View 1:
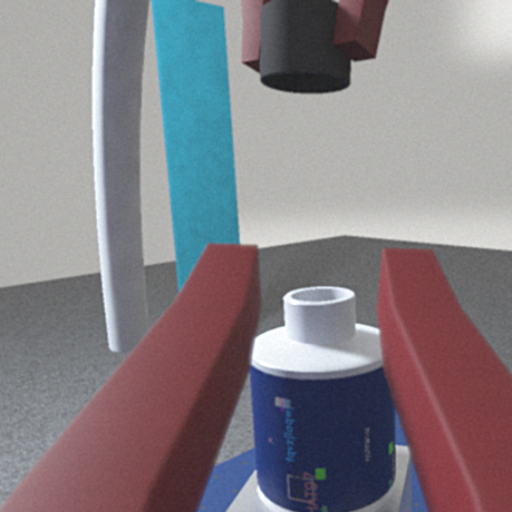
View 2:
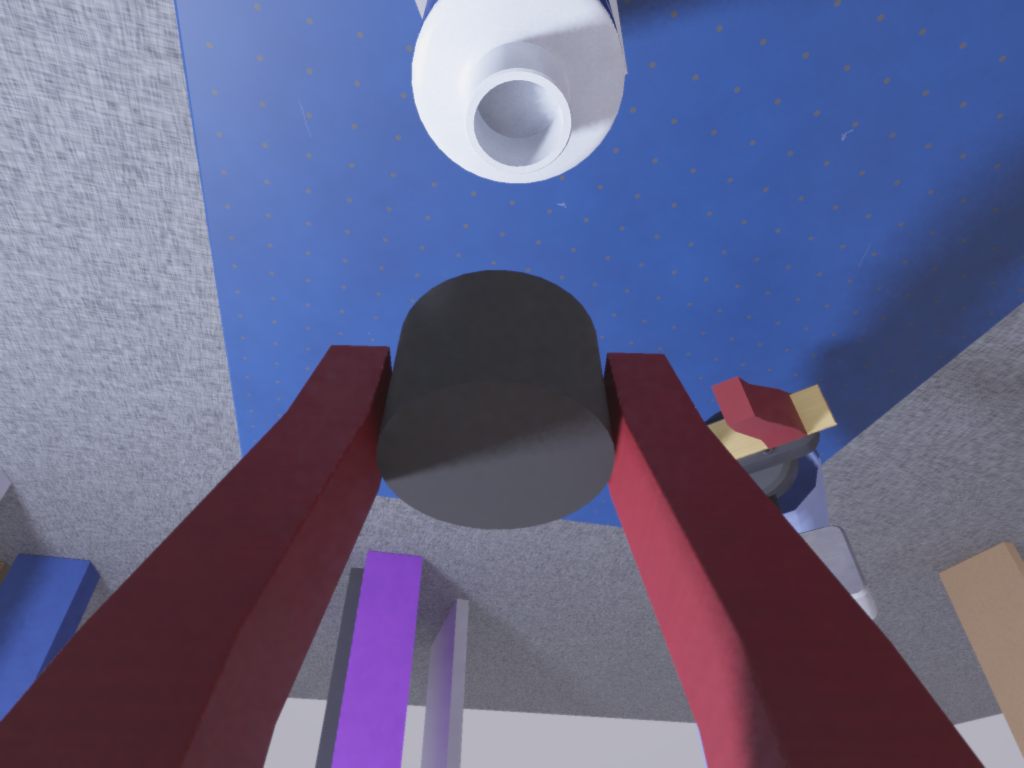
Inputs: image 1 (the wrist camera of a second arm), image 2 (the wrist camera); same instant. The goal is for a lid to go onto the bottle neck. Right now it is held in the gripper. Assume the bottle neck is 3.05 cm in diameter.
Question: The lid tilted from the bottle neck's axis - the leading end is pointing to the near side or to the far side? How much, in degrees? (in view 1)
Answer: Near side, 5 degrees
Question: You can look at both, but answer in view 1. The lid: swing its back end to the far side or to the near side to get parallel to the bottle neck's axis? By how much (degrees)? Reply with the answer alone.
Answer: Near side, 5 degrees
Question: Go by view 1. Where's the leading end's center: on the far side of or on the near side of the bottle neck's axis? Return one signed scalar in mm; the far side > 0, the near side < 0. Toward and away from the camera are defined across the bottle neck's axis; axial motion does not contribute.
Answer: 3.4
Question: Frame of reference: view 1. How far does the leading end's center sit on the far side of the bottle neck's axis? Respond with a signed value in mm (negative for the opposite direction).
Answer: 3.4
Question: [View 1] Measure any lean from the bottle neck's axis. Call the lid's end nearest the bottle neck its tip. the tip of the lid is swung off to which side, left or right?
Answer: left
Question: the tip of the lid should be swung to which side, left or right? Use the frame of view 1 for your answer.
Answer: right
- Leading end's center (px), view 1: (305, 83)
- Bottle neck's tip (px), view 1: (319, 294)
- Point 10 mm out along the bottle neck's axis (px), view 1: (318, 272)
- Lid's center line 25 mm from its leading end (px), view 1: (306, 18)
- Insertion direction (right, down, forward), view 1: [0.03, 0.98, 0.20]
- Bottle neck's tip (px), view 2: (518, 125)
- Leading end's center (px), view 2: (498, 351)
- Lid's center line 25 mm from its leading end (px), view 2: (496, 458)
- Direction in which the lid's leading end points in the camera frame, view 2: [0.00, -0.70, 0.71]
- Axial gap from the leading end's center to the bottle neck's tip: 87.0 mm
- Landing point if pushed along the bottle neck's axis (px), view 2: (504, 120)
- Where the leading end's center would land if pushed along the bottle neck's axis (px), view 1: (314, 293)
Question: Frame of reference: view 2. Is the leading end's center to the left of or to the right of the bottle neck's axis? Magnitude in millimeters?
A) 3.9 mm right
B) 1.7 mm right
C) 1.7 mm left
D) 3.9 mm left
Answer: D
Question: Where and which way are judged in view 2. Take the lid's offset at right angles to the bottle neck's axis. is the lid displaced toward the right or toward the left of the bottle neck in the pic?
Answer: toward the left
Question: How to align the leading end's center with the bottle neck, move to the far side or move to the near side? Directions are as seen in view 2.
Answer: Far side
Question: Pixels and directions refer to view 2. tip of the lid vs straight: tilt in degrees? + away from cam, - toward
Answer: +6°
